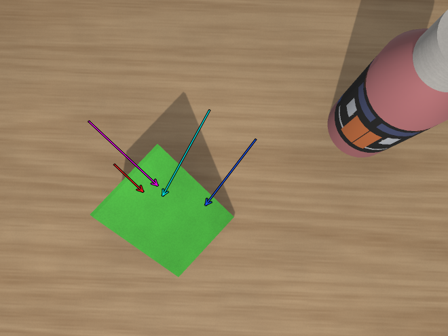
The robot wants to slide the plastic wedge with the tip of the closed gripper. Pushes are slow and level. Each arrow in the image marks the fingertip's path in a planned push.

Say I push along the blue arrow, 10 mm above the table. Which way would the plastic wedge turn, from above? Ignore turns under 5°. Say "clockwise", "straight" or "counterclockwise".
clockwise
